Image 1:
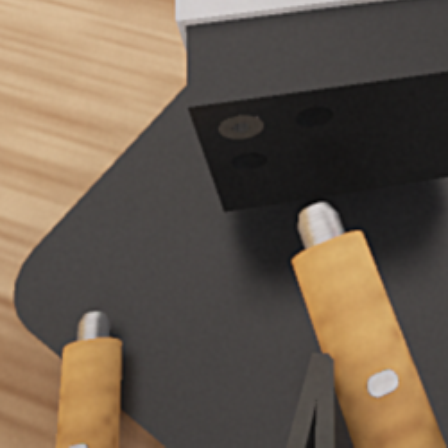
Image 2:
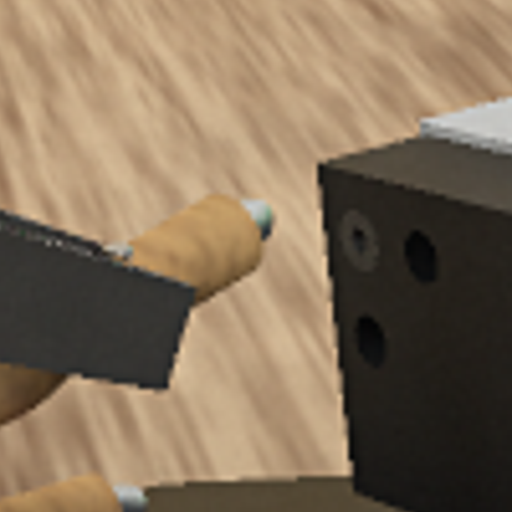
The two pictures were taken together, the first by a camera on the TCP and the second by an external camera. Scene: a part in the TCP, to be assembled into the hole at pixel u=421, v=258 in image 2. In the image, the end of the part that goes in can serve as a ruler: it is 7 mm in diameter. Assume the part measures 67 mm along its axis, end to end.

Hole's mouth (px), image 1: (314, 117)
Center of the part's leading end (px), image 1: (313, 209)
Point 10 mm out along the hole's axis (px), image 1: (321, 160)
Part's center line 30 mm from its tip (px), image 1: (383, 400)
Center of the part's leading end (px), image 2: (261, 215)
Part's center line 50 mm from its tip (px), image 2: (17, 361)
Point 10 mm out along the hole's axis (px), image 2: (365, 273)
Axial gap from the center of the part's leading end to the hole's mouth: 2.44 cm
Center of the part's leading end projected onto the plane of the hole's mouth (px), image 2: (399, 178)
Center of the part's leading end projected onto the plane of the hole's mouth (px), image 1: (296, 89)

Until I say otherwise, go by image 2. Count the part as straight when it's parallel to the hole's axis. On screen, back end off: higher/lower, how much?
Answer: Lower, 12.2°

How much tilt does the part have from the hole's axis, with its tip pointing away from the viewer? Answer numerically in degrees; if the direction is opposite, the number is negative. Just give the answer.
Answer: 8.9

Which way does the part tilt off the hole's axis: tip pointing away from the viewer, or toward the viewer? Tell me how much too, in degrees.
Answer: Away, 8.9 deg
